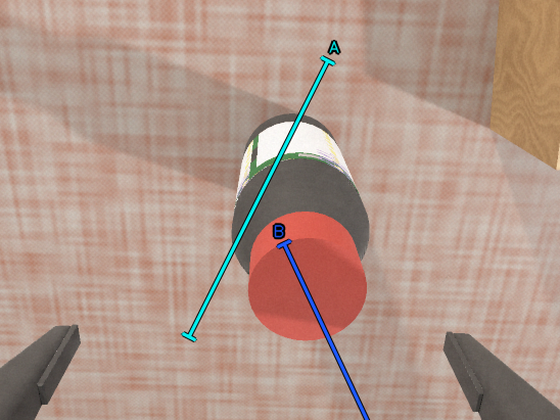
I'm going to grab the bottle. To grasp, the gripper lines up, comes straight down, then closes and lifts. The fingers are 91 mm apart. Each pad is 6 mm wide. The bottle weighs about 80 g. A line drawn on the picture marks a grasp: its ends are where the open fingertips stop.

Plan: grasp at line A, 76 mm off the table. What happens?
It slips out as the fingers close.
